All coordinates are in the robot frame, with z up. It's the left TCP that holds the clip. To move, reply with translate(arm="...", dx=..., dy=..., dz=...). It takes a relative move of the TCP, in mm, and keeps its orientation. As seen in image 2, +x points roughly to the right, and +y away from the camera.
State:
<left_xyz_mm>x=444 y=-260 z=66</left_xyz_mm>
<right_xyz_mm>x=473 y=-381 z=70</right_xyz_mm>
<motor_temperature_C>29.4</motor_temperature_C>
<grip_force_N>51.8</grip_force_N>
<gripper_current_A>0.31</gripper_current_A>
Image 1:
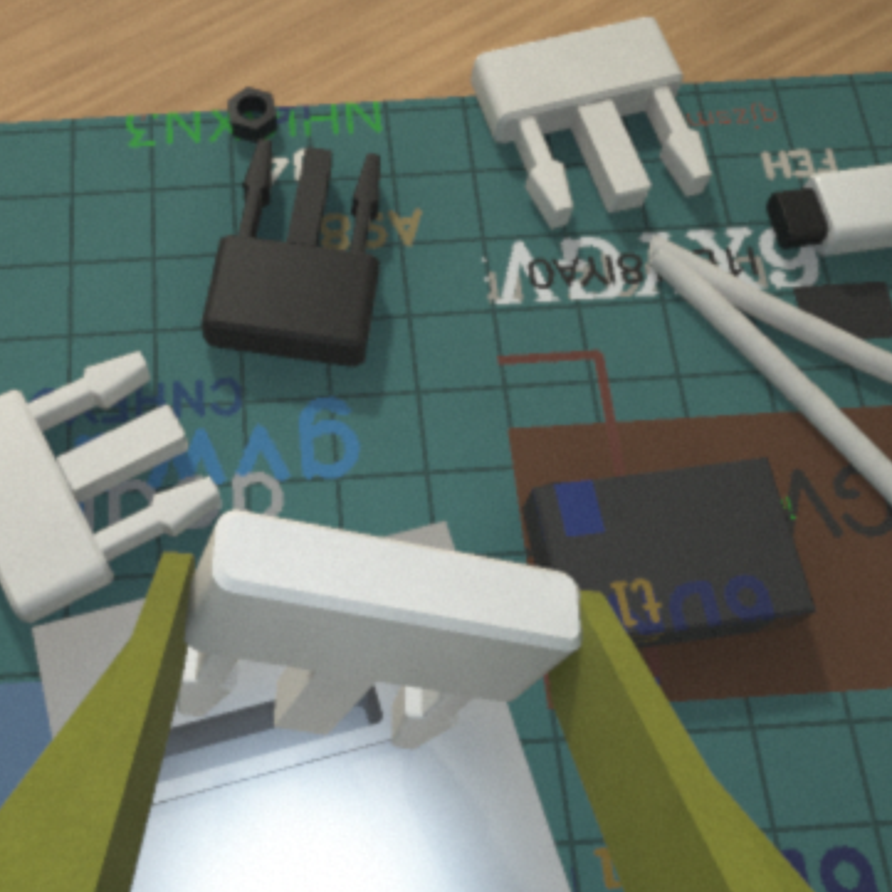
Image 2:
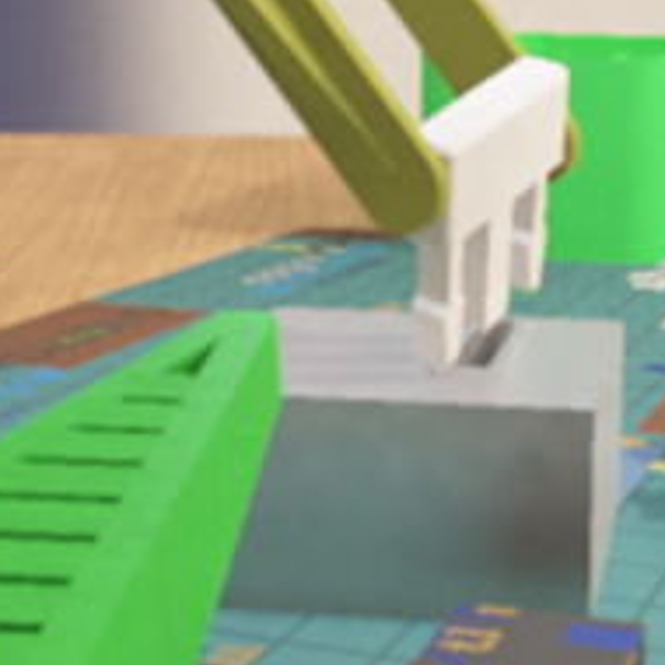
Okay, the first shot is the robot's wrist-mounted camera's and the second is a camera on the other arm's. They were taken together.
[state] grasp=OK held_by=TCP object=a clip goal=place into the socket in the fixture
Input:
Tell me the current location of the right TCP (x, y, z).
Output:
x=473 y=-381 z=70
